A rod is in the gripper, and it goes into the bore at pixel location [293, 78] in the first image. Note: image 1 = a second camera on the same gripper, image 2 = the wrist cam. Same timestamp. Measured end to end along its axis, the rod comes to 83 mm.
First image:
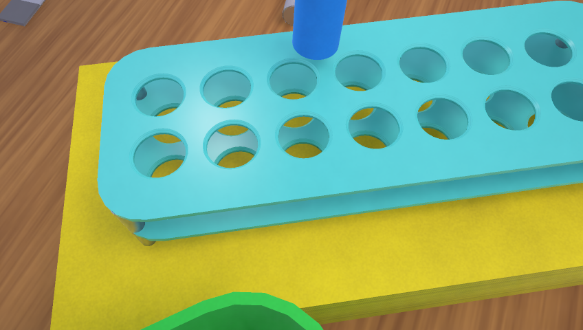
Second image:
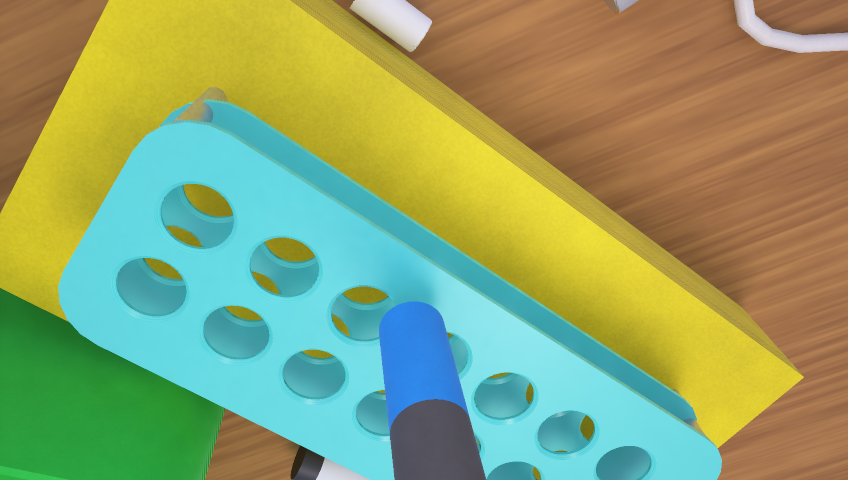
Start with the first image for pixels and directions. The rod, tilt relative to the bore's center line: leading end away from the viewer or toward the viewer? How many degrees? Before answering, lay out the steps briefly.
If it were straight, the rod would be seen about 43° from end-on
It's seen about 46° from end-on
Its tail end leans 46 - 43 = 3° away from the viewer, so its leading end points toward the viewer
So: 3° toward
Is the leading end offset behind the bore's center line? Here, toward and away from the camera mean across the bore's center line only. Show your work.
The first image: leading end at (314, 48), bore at (293, 78)
The second image: leading end at (410, 323), bore at (363, 316)
Let g be the gap along the axis, d the offset away from the first image's camera, and s the offset to the right in the first image
s ≈ 6.2 mm
In the first image it looks 8.7 mm out along the axis: 0.63 g + 0.77 d - 0.03 s = 8.7
In the second image it looks 0.9 mm out along the axis: 0.55 g - 0.63 d + 0.54 s = 0.9
Solving: g = 4.5 mm, d = 7.8 mm
So: Yes
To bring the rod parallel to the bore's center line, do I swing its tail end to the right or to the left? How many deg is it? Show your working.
Leading end at (314, 48)
10 mm back along its center line: (318, 20)
If it were straight, that would be at (316, 22)
The difference has a component of 2.2 px to the right
At about 3.64 px/mm, that's 2.2 / 3.64 = 0.6 mm
Its tail end leans asin(0.6 / 10) = 3° that way, so its leading end points to the left
So: 3° left
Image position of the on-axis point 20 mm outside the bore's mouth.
(292, 27)
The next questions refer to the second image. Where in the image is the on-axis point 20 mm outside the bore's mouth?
(359, 376)
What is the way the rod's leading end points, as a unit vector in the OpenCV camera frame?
[-0.12, -0.45, 0.88]
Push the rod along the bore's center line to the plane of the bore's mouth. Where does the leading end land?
(410, 312)
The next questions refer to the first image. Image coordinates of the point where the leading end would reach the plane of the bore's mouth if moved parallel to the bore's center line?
(314, 58)
